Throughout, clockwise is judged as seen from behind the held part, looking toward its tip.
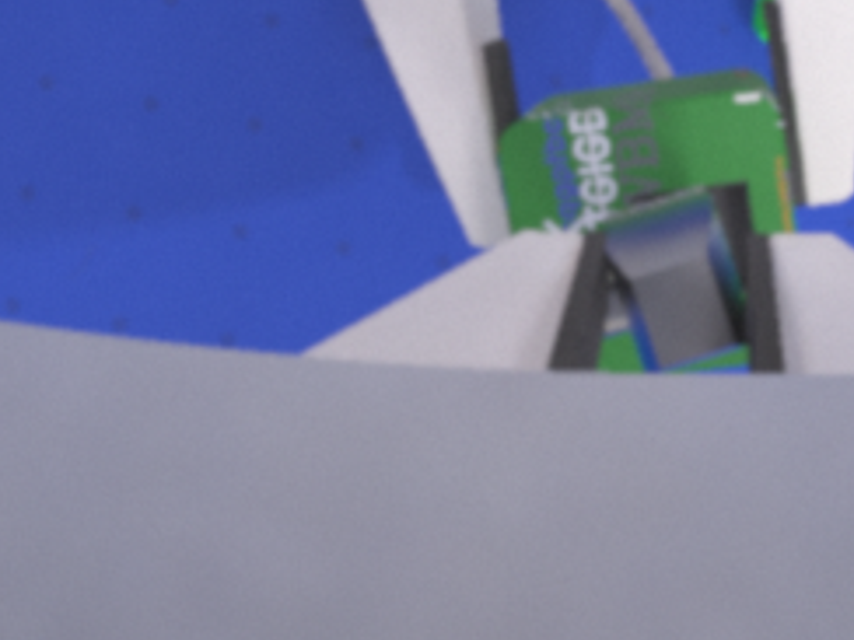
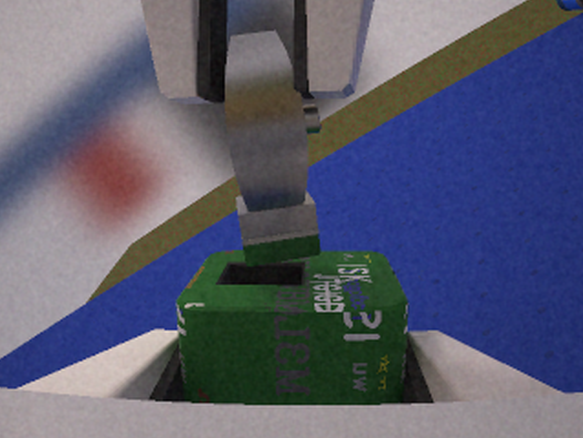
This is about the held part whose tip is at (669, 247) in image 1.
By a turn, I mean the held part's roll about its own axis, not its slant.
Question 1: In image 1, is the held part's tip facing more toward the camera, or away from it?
away
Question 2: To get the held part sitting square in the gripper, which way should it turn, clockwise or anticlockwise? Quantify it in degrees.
clockwise, 18.0°
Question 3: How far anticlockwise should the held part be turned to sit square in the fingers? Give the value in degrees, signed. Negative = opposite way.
-18.0
